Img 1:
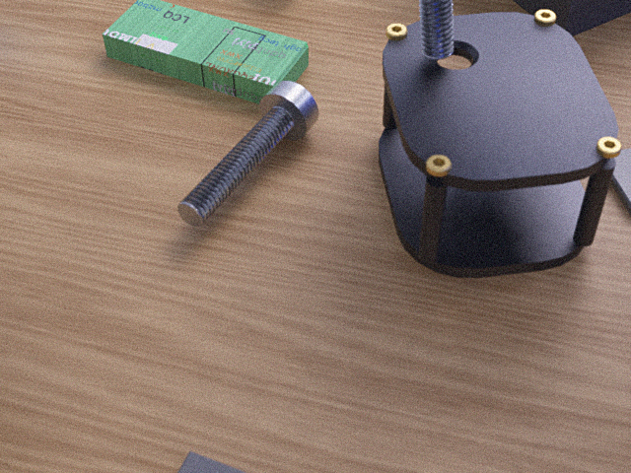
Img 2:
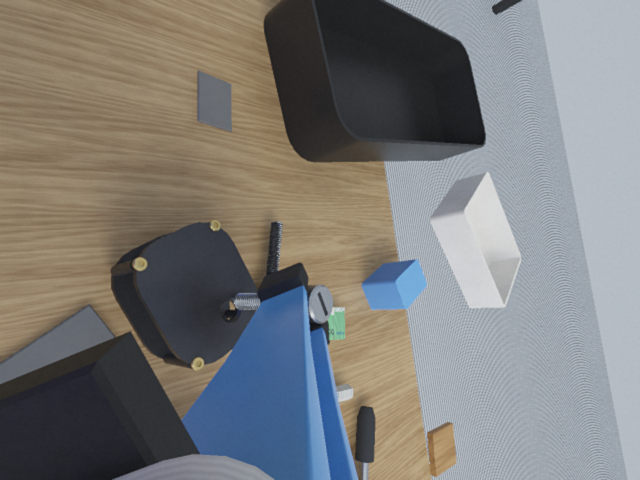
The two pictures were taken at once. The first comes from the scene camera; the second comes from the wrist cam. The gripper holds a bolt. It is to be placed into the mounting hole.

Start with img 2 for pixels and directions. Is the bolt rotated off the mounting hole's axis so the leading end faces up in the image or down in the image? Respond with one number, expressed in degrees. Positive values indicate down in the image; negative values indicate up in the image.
-4
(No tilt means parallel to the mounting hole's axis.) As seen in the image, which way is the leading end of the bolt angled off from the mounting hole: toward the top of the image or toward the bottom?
top
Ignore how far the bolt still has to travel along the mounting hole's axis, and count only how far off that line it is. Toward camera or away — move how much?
3.5 mm toward the camera.
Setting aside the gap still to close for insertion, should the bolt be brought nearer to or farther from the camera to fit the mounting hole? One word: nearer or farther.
nearer
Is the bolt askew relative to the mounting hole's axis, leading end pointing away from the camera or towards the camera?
Towards
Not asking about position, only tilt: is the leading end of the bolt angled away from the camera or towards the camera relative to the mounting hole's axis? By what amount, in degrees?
7 deg towards
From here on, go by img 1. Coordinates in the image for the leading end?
[437, 52]
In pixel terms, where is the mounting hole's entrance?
[455, 54]
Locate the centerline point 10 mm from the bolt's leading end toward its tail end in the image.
[436, 15]
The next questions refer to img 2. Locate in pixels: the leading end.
[240, 301]
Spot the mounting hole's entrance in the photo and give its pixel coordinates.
[230, 310]
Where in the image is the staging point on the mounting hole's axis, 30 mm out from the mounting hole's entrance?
[269, 308]
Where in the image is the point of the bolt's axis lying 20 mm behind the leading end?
[269, 302]
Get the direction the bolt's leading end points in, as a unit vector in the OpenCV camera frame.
[-0.78, 0.07, 0.62]
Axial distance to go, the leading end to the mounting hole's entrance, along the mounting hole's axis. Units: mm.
2.6 mm
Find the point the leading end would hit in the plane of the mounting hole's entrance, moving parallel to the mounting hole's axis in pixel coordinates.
[237, 301]
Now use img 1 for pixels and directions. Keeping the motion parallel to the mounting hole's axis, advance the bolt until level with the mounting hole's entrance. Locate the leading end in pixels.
[436, 60]
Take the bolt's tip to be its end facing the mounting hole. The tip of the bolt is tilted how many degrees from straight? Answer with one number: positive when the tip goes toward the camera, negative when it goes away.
+5°
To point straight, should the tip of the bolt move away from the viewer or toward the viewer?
away
